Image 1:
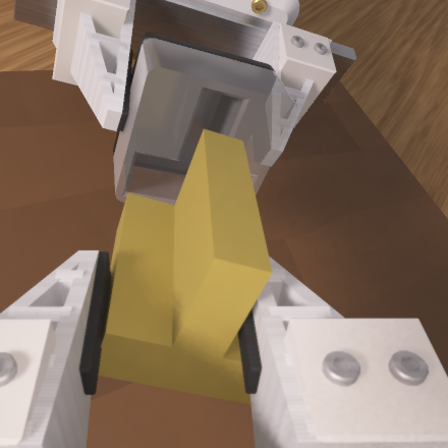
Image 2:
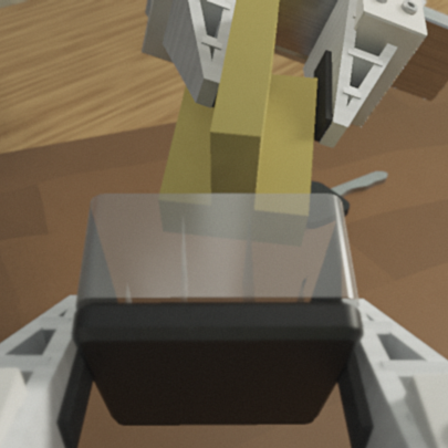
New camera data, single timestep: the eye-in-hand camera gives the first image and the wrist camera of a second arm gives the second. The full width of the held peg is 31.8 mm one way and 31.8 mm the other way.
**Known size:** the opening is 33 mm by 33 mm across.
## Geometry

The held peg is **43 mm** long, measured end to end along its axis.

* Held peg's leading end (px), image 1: (199, 194)
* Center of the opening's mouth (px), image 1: (202, 154)
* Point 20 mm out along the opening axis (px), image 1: (216, 201)
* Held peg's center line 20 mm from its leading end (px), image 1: (202, 248)
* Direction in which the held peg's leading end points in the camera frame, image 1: [0.00, -0.62, 0.78]
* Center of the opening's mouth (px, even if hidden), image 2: (215, 266)
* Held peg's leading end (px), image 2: (233, 193)
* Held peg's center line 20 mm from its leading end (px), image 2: (244, 123)
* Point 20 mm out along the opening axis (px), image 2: (214, 184)
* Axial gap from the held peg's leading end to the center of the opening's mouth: 18.1 mm
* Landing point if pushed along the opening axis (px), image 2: (236, 267)
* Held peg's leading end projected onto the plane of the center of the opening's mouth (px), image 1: (188, 153)

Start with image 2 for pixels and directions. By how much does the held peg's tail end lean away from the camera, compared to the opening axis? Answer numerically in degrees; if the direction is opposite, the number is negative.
-2

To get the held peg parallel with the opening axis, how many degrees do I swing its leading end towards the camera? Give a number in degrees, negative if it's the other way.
2

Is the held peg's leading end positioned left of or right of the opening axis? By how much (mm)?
3.8 mm right

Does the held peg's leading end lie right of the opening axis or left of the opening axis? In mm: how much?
3.8 mm right

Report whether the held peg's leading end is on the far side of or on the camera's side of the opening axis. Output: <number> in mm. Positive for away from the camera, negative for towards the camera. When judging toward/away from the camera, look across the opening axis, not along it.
0.6

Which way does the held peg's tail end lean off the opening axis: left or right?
Right

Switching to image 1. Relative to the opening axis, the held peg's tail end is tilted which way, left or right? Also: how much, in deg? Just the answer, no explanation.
6 deg left

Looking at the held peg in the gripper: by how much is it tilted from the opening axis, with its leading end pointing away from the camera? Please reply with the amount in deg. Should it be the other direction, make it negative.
6

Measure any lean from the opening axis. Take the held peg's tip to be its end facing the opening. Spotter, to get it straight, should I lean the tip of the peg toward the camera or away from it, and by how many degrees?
Toward the camera, 6°
